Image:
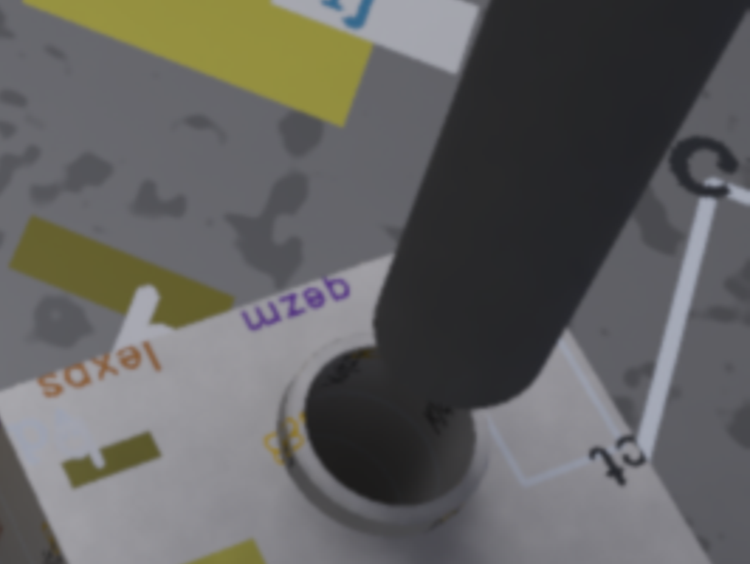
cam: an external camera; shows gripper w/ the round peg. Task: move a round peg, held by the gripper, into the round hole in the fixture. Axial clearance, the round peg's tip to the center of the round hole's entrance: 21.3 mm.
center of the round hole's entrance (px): (389, 424)
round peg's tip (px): (460, 330)
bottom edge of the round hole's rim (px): (400, 506)
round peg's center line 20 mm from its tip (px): (514, 215)
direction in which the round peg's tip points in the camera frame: [0.06, 0.47, 0.88]
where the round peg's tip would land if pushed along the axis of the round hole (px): (385, 427)
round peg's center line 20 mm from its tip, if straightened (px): (547, 217)
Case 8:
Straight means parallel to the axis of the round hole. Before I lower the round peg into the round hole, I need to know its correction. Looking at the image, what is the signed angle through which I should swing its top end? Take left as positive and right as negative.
-7.2°
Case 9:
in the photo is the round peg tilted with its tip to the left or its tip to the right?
right
